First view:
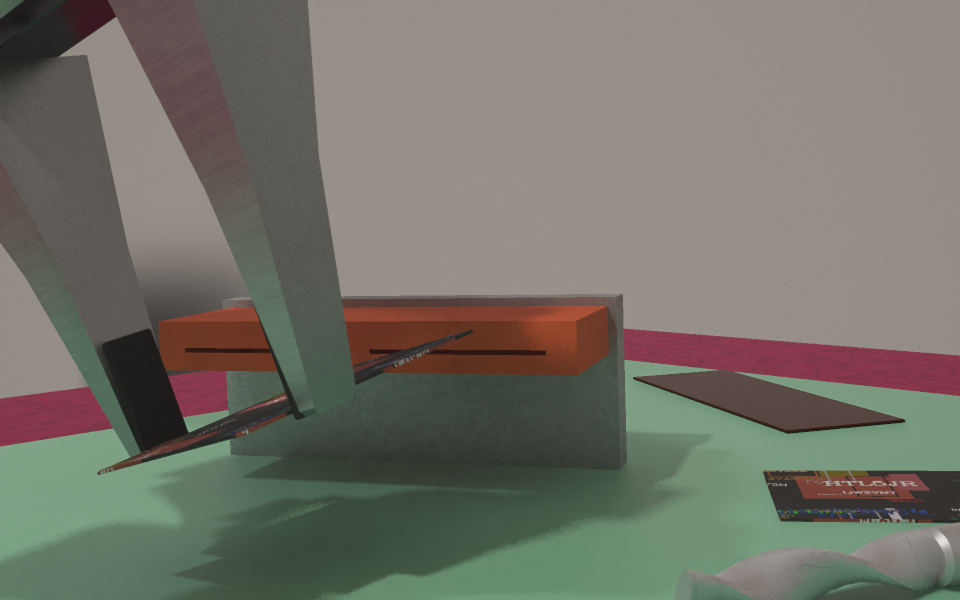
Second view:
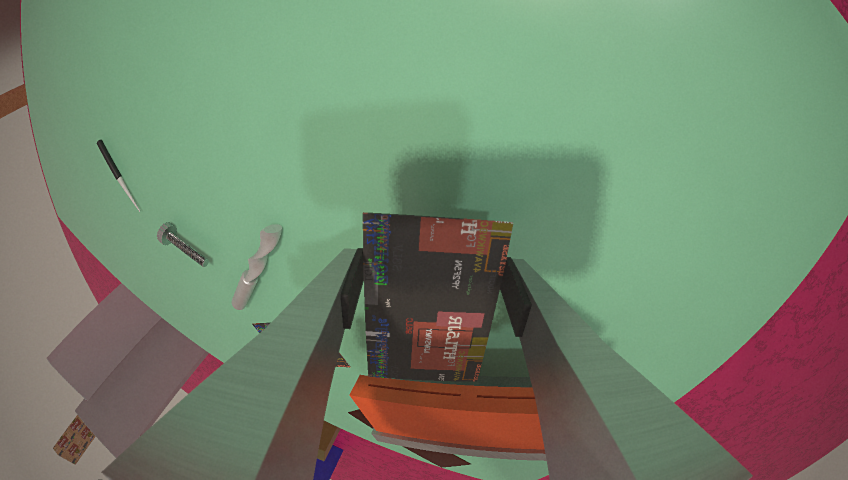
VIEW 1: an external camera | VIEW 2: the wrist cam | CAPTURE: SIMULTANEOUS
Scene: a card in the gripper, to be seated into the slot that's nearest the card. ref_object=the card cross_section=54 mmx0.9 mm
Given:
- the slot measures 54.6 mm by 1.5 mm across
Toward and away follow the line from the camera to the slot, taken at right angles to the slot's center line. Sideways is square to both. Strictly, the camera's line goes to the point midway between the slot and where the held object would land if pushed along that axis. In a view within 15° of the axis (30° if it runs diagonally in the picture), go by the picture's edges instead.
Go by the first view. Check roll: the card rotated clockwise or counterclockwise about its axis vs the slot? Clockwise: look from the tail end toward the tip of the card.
Counterclockwise
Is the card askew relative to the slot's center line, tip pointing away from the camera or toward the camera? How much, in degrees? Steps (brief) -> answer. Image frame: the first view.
If it were straight, the card would be seen about 23° from end-on
It's seen about 42° from end-on
Its tail end leans 42 - 23 = 19° away from the camera, so its tip points toward the camera
So: Toward, 19 deg
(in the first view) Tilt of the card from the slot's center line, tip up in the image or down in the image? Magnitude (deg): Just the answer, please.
Up, 2 deg
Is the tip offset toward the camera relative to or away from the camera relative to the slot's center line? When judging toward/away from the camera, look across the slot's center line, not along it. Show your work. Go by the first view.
The first view: tip at (401, 352), slot at (455, 352)
The second view: tip at (422, 379), slot at (411, 390)
Let g be the gap along the axis, d the offset away from the first view's camera, and s the offset downward in the first view
s ≈ -5.6 mm
In the first view it looks 14.2 mm out along the axis: 0.35 g + 0.94 d + 0.02 s = 14.2
In the second view it looks 2.5 mm out along the axis: 0.62 g - 0.26 d + 0.74 s = 2.5
Solving: g = 14.8 mm, d = 9.7 mm
So: Away
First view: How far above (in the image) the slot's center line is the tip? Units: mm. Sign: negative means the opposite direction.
5.6
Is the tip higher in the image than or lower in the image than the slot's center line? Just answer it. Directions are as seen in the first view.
Higher
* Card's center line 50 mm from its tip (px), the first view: (277, 406)
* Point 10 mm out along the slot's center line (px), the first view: (444, 357)
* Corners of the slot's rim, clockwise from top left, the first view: (371, 349), (543, 350), (543, 355), (372, 354)
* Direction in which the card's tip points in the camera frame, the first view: [0.56, -0.23, 0.80]
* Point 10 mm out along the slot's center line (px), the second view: (406, 380)
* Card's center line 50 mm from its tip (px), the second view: (431, 300)
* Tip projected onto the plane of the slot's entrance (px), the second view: (430, 395)
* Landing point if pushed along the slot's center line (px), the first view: (419, 345)
